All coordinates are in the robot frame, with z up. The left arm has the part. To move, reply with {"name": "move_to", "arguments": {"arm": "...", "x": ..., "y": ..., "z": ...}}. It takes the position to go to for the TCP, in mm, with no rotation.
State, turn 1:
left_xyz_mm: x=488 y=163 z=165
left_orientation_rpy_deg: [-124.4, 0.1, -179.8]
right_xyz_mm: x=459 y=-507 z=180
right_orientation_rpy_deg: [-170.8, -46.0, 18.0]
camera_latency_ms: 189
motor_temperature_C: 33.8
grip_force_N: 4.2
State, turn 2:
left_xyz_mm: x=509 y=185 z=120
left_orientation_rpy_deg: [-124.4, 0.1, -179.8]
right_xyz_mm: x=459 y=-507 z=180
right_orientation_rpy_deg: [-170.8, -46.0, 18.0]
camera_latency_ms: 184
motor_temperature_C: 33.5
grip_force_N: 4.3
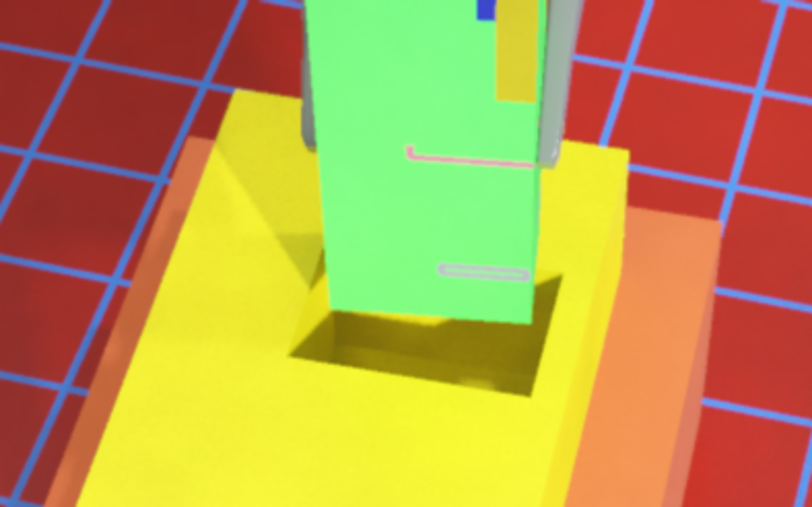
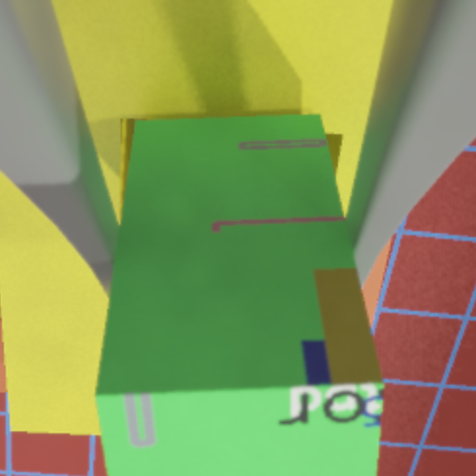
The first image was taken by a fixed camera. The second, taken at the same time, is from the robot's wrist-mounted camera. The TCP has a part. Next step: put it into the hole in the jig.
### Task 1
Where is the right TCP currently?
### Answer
x=459 y=-507 z=180
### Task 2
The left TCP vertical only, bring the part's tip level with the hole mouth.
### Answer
{"name": "move_to", "arguments": {"arm": "left", "x": 509, "y": 185, "z": 117}}
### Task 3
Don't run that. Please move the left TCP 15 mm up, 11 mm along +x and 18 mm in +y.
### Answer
{"name": "move_to", "arguments": {"arm": "left", "x": 520, "y": 203, "z": 135}}
